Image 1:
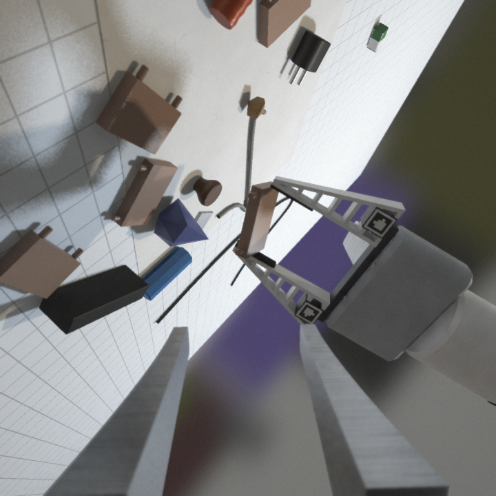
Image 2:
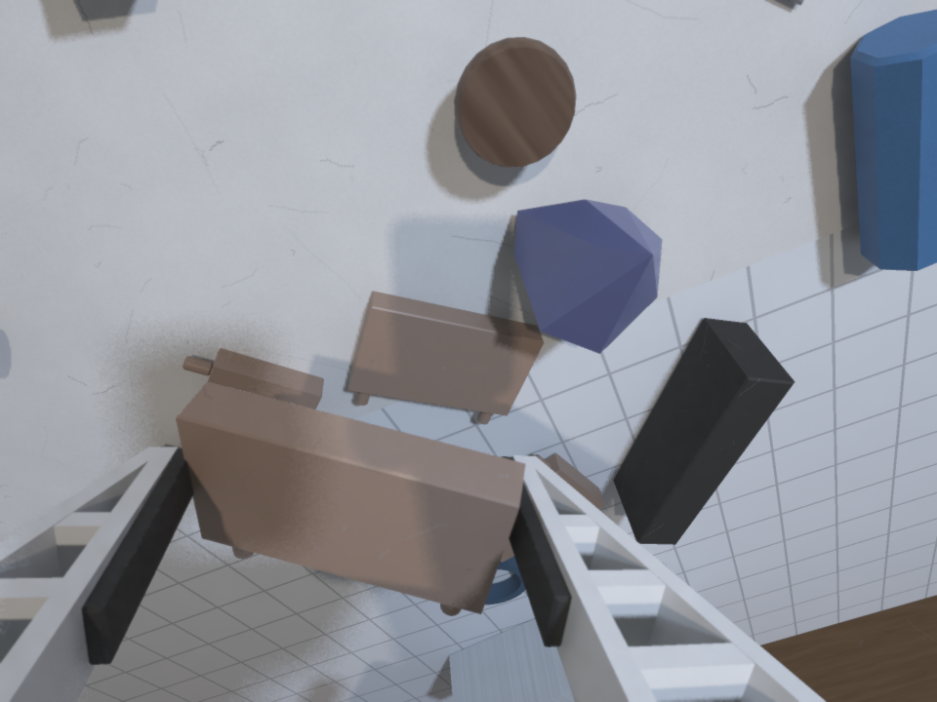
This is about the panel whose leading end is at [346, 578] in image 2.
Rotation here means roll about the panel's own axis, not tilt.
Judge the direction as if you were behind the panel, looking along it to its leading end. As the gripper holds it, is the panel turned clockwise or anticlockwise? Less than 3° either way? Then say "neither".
clockwise
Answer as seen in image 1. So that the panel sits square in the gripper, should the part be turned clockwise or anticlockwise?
clockwise
